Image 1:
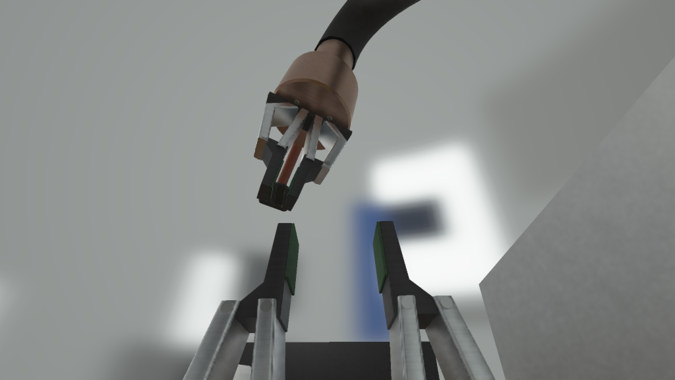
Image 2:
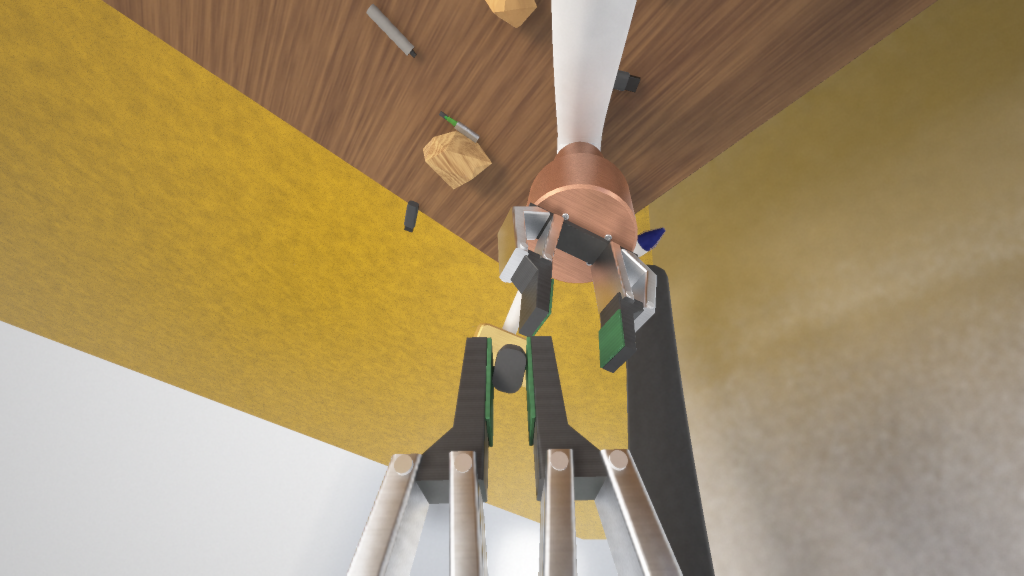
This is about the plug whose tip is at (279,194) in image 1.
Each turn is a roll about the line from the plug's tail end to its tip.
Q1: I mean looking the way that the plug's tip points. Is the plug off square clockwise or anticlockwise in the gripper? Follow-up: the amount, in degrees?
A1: Clockwise, 13°
